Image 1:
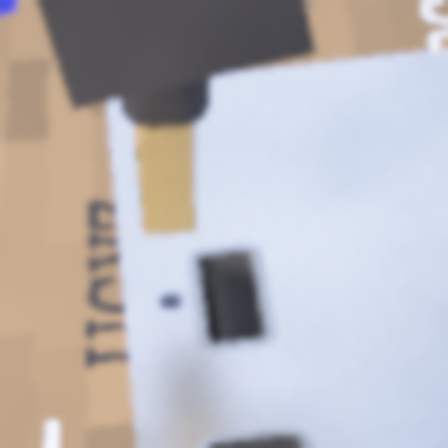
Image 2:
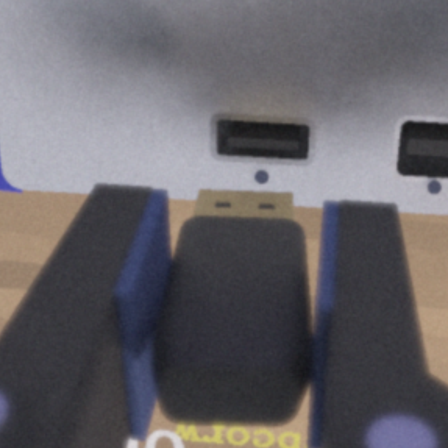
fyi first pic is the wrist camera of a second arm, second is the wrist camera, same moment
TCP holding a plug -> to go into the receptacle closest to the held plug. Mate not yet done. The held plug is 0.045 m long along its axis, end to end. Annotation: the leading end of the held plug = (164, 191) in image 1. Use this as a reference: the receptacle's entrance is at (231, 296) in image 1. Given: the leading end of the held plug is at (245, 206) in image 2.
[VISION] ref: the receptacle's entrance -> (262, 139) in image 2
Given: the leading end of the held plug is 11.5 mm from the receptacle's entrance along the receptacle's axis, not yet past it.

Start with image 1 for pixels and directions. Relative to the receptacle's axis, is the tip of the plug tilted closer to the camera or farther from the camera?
Farther
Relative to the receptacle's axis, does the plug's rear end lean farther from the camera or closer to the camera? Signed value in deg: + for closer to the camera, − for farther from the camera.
3
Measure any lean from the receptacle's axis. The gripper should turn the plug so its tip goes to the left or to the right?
So the tip goes to the right.
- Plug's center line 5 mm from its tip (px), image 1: (163, 145)
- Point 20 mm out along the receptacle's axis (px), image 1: (214, 110)
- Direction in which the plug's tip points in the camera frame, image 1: [0.00, 0.73, 0.68]
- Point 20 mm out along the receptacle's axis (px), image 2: (250, 199)
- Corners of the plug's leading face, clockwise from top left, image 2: (198, 188), (293, 191), (292, 224), (198, 221)
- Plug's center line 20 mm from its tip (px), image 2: (240, 272)
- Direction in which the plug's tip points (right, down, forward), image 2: [-0.05, -0.43, 0.90]
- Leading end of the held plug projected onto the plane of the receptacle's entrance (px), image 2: (253, 172)
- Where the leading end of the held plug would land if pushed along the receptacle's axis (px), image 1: (176, 294)
